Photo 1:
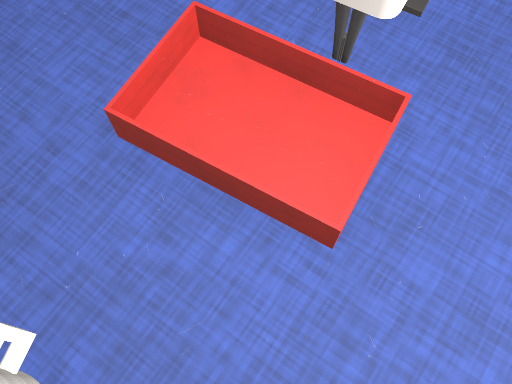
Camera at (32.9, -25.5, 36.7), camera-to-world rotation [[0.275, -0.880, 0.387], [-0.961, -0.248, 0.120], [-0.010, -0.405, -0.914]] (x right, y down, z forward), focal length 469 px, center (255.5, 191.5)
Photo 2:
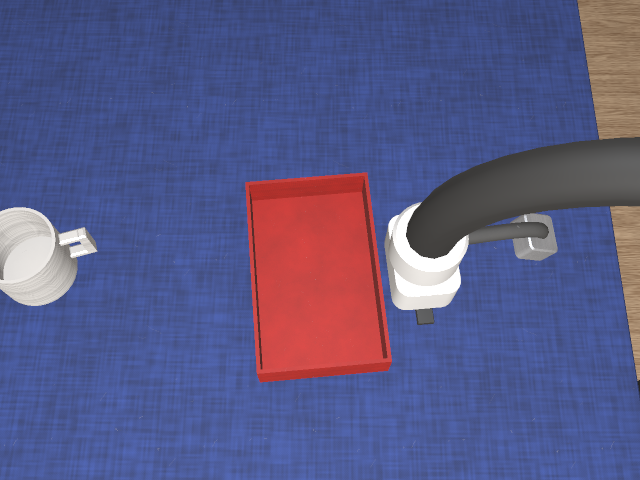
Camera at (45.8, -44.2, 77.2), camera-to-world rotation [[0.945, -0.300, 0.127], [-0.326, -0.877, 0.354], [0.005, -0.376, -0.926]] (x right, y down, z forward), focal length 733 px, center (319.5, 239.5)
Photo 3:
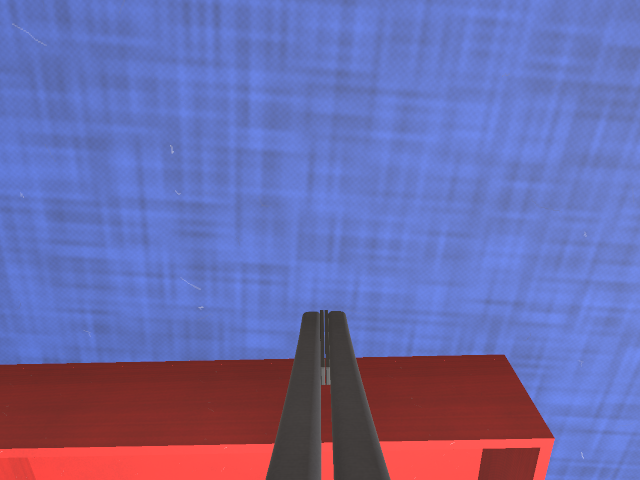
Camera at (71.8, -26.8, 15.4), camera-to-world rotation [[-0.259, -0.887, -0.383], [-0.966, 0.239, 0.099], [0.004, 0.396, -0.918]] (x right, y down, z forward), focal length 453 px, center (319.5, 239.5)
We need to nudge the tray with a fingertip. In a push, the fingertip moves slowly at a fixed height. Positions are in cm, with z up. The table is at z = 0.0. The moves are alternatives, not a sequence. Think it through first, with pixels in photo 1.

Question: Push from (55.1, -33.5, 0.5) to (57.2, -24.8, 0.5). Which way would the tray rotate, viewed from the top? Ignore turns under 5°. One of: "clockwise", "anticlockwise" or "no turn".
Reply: Center of mass: (258, 121)
Path: (419, 158) to (326, 115)
Looking along the push, its line passes 4.2 cm right of the center of mass.
Pushing on the right turns it counterclockwise.
Answer: anticlockwise

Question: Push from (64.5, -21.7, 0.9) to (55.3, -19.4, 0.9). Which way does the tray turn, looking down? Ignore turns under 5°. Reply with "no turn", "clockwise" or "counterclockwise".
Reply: Center of mass: (258, 121)
Path: (311, 44) to (264, 116)
The line of the push goes through the center of mass.
That leaves almost no lever to turn it.
Answer: no turn

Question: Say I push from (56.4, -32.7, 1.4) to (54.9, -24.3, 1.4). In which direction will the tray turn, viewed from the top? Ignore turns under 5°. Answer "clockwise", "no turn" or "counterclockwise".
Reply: Center of mass: (258, 121)
Path: (415, 138) to (316, 129)
Looking along the push, its line passes 0.3 cm left of the center of mass.
That leaves almost no lever to turn it.
Answer: no turn

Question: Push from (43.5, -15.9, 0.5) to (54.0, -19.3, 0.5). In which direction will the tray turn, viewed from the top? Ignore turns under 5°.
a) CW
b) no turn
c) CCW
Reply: Center of mass: (258, 121)
Path: (184, 228) to (258, 130)
Looking along the push, its line passes 0.2 cm right of the center of mass.
That leaves almost no lever to turn it.
Answer: b
